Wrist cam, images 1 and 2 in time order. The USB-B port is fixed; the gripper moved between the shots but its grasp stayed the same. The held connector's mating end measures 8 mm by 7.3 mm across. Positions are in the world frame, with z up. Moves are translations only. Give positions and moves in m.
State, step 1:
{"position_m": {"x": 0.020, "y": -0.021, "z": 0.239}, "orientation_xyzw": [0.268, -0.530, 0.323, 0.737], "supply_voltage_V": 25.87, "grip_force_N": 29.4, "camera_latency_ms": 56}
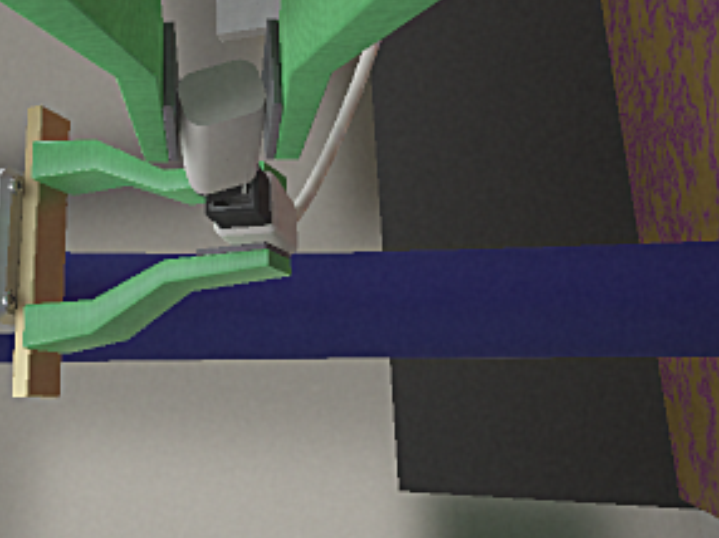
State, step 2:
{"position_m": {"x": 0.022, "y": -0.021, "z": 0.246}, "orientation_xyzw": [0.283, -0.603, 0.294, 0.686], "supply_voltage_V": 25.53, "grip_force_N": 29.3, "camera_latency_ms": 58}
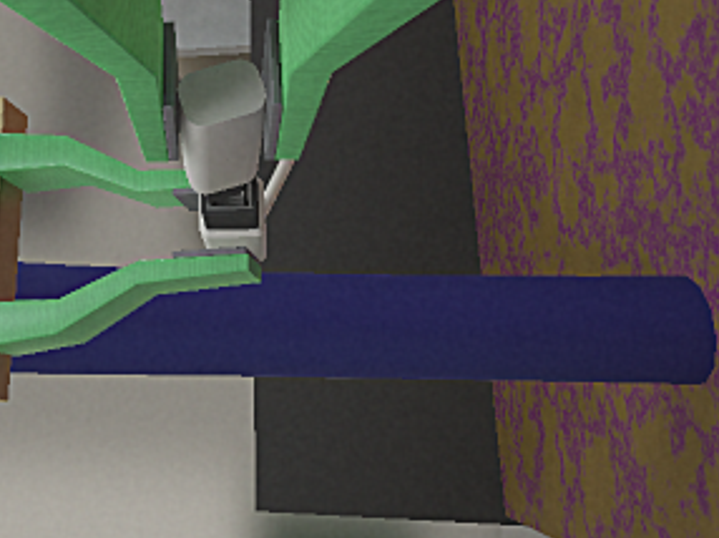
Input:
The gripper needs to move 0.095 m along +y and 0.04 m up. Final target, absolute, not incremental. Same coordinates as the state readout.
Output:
{"x": 0.022, "y": 0.074, "z": 0.286}

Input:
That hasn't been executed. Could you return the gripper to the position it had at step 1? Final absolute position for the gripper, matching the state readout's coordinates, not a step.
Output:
{"x": 0.020, "y": -0.021, "z": 0.239}

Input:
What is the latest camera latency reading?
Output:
58 ms
